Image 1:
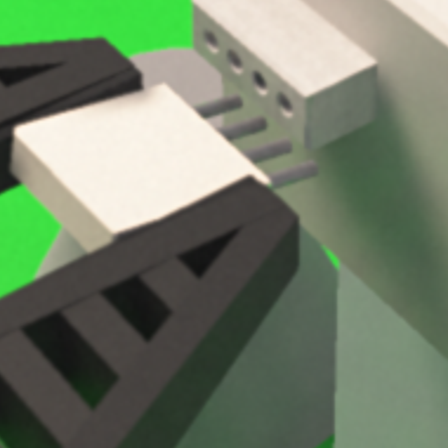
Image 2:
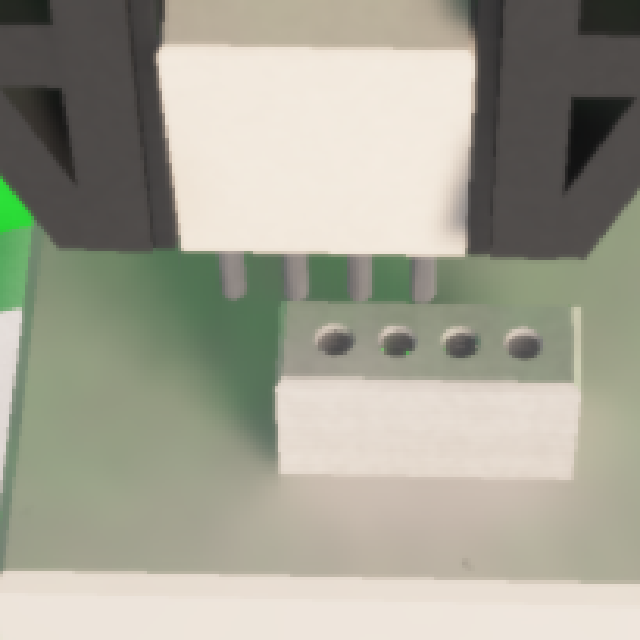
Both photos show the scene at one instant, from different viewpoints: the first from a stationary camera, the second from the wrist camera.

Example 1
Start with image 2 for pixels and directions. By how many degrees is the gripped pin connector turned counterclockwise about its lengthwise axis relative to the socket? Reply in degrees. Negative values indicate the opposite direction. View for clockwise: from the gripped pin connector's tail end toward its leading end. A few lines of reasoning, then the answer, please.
Across its leading end, its midline runs from (222, 288) to (433, 292)
Matched to the socket, that would run from (222, 288) to (433, 292)
So it's rolled about 0°
So: 0
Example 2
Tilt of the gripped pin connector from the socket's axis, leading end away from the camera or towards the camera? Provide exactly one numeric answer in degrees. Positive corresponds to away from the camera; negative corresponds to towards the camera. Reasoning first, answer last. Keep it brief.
If it were straight, the gripped pin connector would be seen about 45° from end-on
It's seen about 35° from end-on
Its tail end leans 45 - 35 = 10° towards the camera, so its leading end points away from the camera
So: 10
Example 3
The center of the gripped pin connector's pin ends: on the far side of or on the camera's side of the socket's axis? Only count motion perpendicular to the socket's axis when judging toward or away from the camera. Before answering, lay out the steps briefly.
Image 2: leading end at (328, 290), socket at (429, 341)
Image 1: leading end at (274, 133), socket at (246, 72)
Let g be the gap along the axis, d the offset away from image 2's camera, and s the offset to the right in image 2
s ≈ -5.6 mm
In image 2 it looks 2.6 mm out along the axis: 0.7 g + 0.72 d + 0.02 s = 2.6
In image 1 it looks 5.7 mm across the axis (down is positive): 0.71 d - 0.7 s = 5.7
Solving: g = 1.3 mm, d = 2.5 mm
So: Far side
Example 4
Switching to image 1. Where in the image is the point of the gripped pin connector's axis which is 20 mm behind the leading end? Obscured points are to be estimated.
(78, 195)
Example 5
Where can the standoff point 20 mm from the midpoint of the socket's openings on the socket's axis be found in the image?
(51, 164)
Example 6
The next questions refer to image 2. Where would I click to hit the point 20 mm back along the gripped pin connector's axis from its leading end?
(318, 38)
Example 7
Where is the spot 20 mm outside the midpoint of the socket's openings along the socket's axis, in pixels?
(436, 37)
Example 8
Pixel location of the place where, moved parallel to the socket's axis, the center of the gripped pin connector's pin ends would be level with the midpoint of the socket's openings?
(328, 308)
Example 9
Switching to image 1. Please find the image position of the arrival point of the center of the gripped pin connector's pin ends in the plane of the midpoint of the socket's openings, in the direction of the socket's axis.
(287, 127)
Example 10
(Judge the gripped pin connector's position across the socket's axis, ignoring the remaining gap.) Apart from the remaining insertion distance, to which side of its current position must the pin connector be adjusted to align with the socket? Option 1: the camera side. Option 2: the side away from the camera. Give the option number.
2
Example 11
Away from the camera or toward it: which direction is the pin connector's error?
Toward the camera.
